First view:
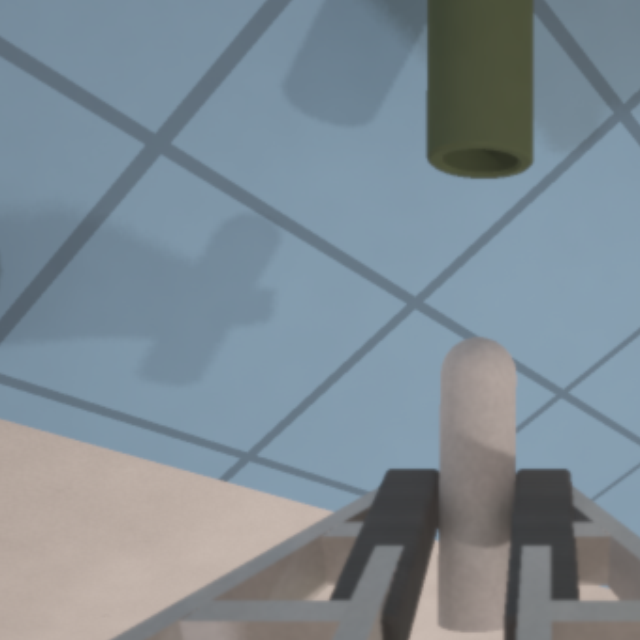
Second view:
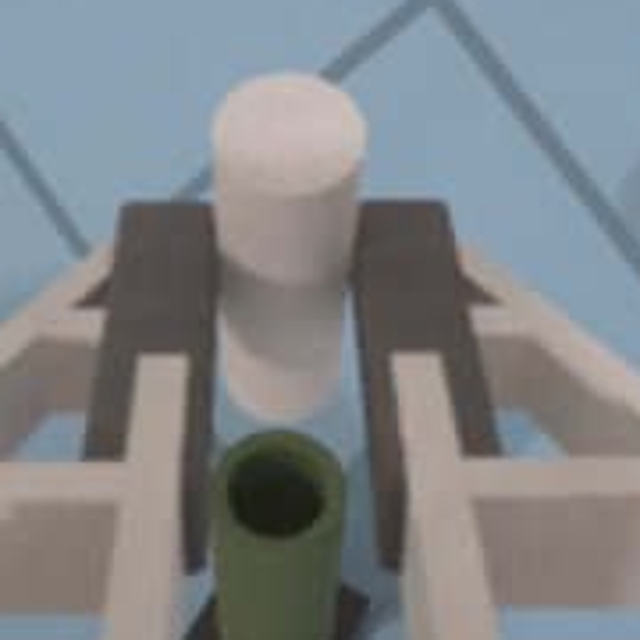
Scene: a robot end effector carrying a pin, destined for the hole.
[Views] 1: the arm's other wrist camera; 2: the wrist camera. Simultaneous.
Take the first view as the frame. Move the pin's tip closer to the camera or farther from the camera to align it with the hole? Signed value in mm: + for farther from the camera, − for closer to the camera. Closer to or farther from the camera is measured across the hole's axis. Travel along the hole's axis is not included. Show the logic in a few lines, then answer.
The first view: tip at x=478, y=338, hole at x=480, y=163
The second view: tip at x=280, y=390, hole at x=277, y=490
Let g be the gap along the axis, d the offset away from the first view's camera, and s the offset to the right in the first view
s ≈ -0.2 mm
In the first view it looks 21.8 mm out along the axis: 0.95 g + 0.32 d = 21.8
In the second view it looks 8.5 mm out along the axis: 0.42 g + 0.91 d + 0.06 s = 8.5
Solving: g = 23.4 mm, d = -1.5 mm
Answer: 1.5

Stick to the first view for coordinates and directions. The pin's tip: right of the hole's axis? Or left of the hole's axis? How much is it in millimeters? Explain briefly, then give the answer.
Tip at x=478, y=338, hole at x=480, y=163
Gap along the axis ≈ 23.5 mm
Pushed straight in, it lands at x=479, y=159
Its miss has a component of 1.4 px left
Scale that way ≈ 7.58 px/mm
Offset = 1.4 / 7.58 = 0.2 mm
Answer: 0.2 mm left

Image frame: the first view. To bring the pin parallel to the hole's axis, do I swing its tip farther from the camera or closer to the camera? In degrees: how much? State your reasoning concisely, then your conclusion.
If it were straight, the pin would be seen about 85° from end-on
It's seen about 83° from end-on
Its back end leans 85 - 83 = 2° closer to the camera, so its tip points farther from the camera
Answer: 2° closer

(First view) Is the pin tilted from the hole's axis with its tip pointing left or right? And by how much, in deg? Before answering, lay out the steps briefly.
Tip at x=478, y=338
30 mm back along its center line: x=476, y=569
If it were straight, that would be at x=478, y=567
The difference has a component of 1.9 px left
At about 7.75 px/mm, that's 1.9 / 7.75 = 0.2 mm
Its back end leans asin(0.2 / 30) = 0° that way
Answer: 0°
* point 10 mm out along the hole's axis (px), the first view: x=480, y=237
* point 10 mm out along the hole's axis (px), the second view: x=278, y=445
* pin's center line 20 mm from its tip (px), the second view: x=284, y=268
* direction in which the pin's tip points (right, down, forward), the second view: [-0.02, 0.54, 0.84]
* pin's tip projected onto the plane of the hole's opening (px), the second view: x=278, y=504

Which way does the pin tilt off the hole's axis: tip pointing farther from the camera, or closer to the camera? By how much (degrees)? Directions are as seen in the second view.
2° farther

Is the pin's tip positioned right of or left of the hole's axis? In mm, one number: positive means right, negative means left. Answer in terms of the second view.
0.1
